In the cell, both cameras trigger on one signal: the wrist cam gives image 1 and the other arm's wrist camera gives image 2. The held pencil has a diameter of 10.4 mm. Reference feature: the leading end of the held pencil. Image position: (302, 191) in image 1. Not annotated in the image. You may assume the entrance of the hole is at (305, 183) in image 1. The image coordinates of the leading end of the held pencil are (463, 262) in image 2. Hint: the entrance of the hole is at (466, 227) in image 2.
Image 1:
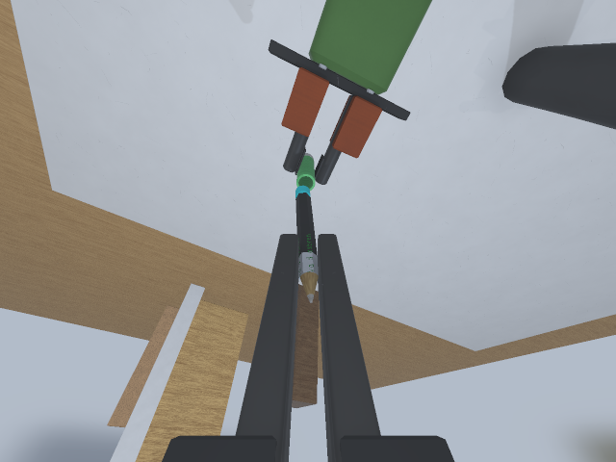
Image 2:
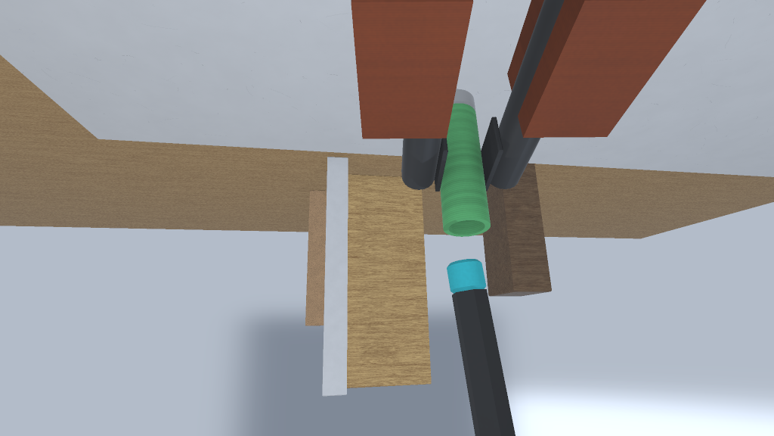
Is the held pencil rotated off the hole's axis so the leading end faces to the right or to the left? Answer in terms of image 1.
left
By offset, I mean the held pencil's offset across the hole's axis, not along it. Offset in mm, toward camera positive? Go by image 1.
-1.4 mm
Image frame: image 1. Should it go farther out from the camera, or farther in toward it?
Farther in toward the camera, 1.4 mm.
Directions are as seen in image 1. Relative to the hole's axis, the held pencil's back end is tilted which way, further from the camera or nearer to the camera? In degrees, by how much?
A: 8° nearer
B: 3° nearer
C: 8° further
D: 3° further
C
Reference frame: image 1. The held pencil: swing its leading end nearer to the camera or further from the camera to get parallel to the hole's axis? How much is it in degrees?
further, 8°
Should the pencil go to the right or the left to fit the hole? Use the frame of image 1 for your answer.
It should go to the right.
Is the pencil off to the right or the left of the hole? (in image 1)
It's off to the left.
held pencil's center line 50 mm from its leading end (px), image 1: (306, 240)
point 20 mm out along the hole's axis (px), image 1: (305, 195)
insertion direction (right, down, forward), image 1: [0.00, -0.60, 0.80]
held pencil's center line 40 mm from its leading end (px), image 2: (490, 410)
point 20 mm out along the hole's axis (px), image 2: (473, 292)
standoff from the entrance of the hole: 10.3 mm
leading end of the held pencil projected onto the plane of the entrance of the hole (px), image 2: (460, 230)
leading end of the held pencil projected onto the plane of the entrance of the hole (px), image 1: (302, 184)
